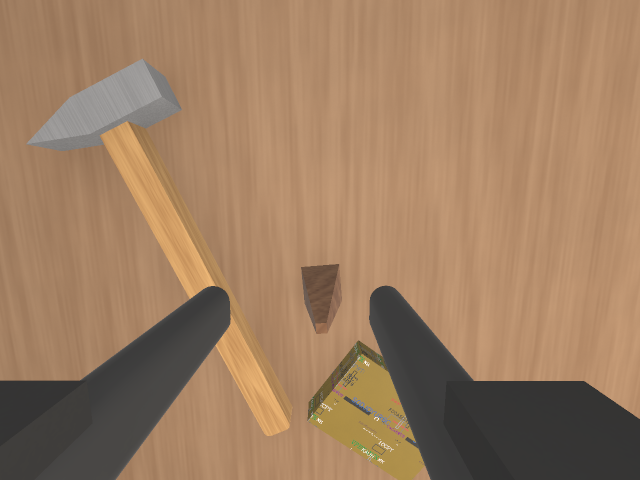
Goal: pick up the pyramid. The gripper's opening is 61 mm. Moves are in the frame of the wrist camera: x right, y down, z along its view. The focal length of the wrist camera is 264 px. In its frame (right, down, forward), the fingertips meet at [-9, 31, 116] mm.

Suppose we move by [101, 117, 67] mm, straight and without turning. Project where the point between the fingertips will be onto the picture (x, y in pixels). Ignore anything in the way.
[452, 452]

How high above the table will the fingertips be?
40 mm

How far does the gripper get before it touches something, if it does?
All the way
